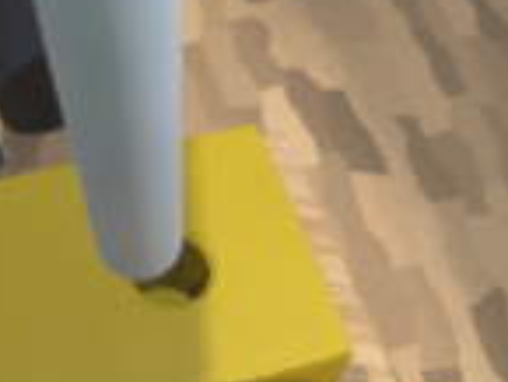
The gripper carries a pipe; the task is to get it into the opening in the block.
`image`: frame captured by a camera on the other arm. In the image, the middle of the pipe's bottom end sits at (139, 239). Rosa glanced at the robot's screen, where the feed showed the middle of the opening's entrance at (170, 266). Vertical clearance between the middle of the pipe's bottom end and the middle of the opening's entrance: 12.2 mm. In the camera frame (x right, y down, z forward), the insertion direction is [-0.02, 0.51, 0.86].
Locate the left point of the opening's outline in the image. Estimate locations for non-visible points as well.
(130, 263)
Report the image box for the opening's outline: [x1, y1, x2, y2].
[130, 232, 210, 301]
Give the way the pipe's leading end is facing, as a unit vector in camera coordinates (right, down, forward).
[0.04, 0.33, 0.94]
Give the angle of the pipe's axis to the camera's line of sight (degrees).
21 degrees
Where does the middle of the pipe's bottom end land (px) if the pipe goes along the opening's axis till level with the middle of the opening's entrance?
(137, 279)
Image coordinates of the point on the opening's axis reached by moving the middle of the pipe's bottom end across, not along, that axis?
(174, 225)
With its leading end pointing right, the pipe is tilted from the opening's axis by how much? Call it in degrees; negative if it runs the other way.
+3
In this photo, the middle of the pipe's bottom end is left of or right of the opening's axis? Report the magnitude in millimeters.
Left, 5.1 mm
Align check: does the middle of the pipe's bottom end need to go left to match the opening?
No
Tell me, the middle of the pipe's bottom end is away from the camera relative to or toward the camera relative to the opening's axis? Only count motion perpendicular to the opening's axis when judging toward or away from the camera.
Toward
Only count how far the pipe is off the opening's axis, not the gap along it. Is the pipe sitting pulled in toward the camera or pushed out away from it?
Pulled in toward the camera, 2.9 mm.
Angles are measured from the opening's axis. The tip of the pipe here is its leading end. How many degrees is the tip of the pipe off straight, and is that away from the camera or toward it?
12°, away from the camera
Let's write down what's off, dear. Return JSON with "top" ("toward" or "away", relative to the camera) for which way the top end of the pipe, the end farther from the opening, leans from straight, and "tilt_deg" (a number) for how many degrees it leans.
{"top": "toward", "tilt_deg": 12}
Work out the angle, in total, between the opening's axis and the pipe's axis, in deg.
12 degrees
